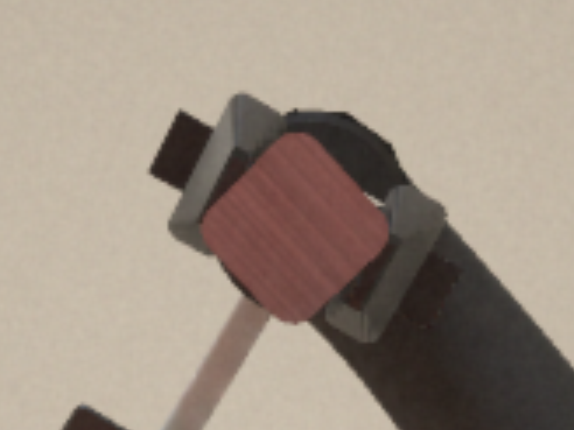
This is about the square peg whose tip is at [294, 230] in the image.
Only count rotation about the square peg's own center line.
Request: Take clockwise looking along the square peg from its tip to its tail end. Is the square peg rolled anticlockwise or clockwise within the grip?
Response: Clockwise
